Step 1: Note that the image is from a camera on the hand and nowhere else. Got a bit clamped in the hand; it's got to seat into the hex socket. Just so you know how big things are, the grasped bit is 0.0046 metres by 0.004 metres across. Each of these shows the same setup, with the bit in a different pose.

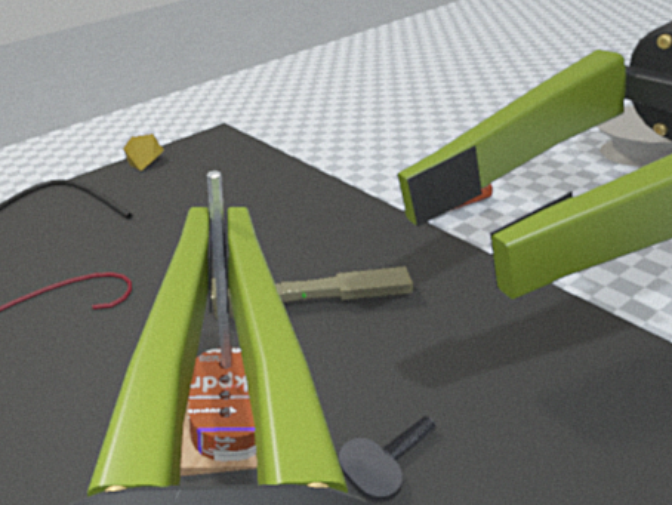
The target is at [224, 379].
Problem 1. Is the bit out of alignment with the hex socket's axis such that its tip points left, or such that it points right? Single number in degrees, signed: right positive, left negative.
3

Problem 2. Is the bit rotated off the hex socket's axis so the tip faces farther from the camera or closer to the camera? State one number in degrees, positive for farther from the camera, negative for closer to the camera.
-2

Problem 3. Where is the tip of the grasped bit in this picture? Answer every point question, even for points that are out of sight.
[227, 364]

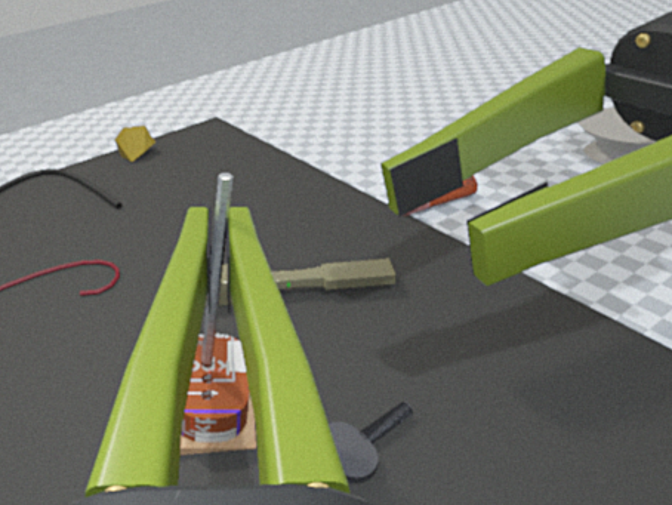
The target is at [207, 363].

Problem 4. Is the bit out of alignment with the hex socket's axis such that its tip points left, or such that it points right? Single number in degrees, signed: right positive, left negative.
-4

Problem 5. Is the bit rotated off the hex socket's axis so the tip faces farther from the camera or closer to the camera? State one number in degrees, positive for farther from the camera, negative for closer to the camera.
0

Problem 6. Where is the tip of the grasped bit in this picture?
[206, 361]

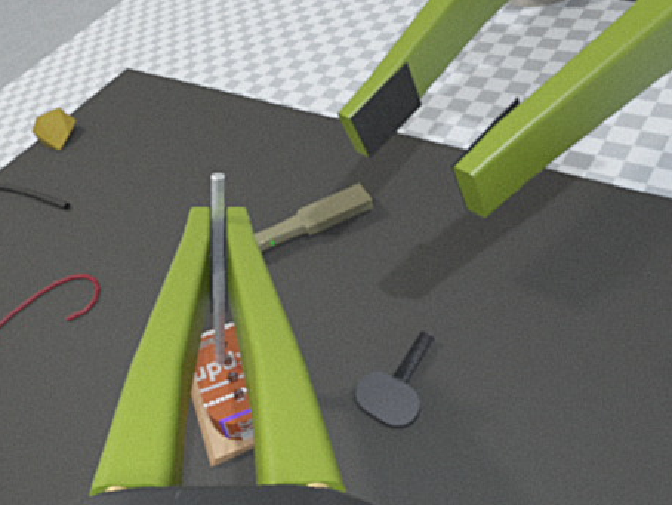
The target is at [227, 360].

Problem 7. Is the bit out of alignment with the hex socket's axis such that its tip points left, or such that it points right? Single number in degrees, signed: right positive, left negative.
-13

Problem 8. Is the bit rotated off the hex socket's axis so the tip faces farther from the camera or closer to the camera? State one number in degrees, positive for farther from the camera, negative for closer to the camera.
-8

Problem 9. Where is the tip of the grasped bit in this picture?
[220, 361]

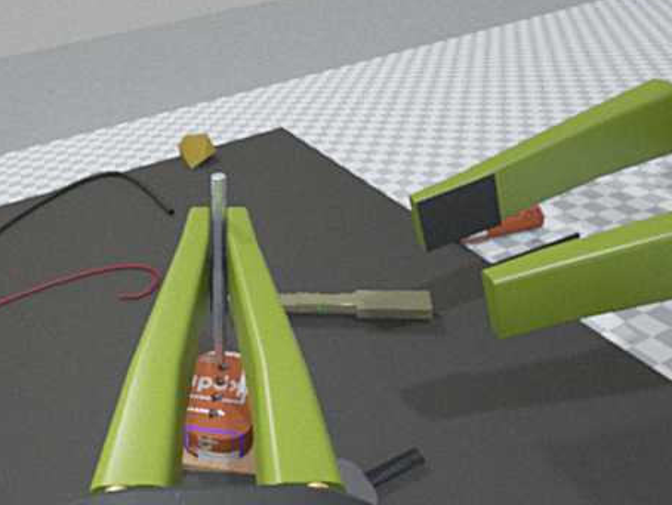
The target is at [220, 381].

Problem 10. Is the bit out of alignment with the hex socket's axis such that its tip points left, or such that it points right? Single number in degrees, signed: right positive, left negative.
0

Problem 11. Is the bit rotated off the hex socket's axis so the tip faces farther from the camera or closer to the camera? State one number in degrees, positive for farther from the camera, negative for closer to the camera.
0

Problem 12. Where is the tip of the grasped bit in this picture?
[220, 361]

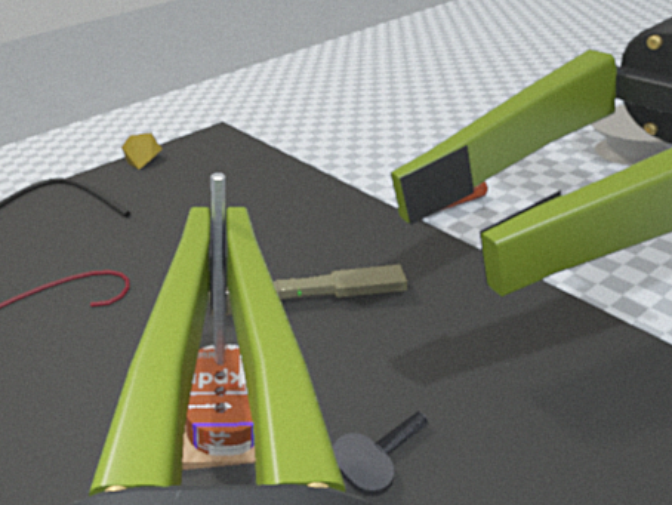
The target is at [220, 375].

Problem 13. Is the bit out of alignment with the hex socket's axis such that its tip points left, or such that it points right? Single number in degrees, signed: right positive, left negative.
0

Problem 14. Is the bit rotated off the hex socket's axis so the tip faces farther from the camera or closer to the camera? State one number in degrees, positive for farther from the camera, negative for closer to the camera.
0

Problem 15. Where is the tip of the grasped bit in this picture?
[220, 361]

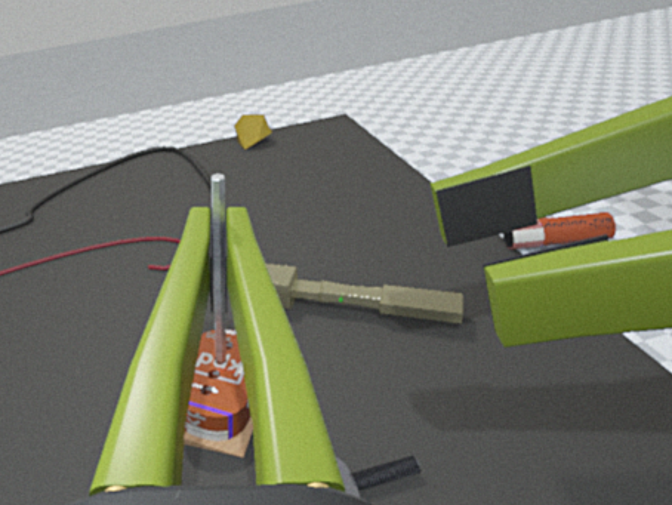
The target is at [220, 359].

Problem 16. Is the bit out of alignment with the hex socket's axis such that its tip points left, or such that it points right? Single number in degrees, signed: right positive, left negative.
0

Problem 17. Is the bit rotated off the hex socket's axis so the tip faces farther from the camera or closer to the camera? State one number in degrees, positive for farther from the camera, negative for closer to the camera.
0

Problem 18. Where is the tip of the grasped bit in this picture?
[221, 359]

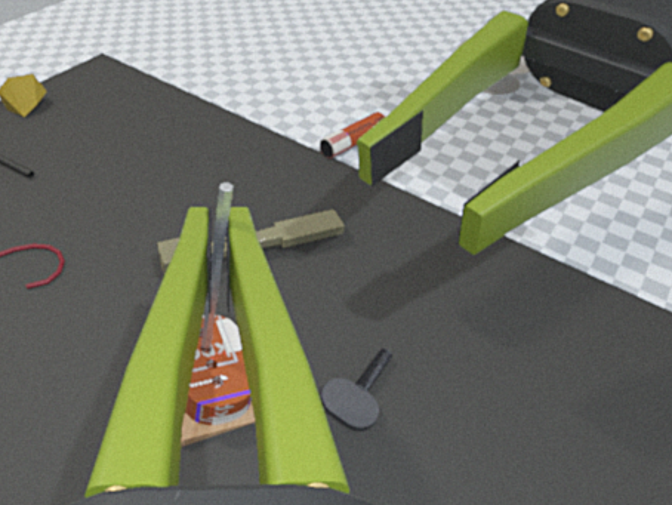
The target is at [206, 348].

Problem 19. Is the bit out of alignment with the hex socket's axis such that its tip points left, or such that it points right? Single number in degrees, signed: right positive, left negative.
0

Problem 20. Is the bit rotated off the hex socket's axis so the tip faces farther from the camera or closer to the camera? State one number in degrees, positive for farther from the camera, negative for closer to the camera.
0

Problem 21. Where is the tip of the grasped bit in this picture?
[206, 344]

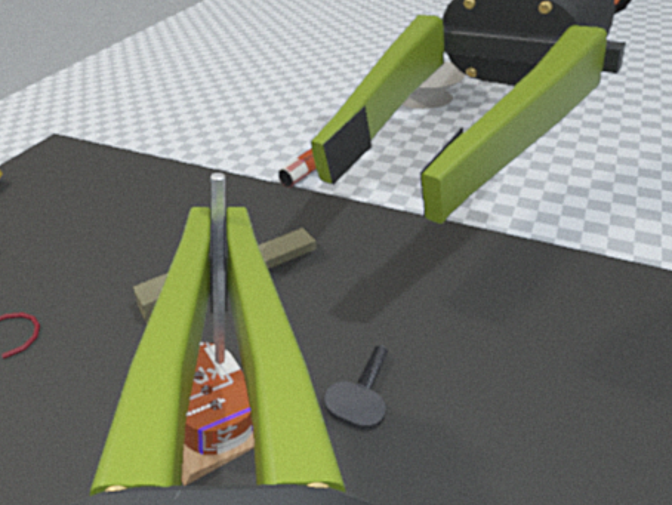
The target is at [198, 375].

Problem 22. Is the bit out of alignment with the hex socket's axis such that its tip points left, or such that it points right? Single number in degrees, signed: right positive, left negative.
0

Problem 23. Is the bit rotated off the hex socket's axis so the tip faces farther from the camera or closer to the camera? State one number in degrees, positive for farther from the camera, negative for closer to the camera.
0

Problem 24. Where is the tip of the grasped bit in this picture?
[220, 361]
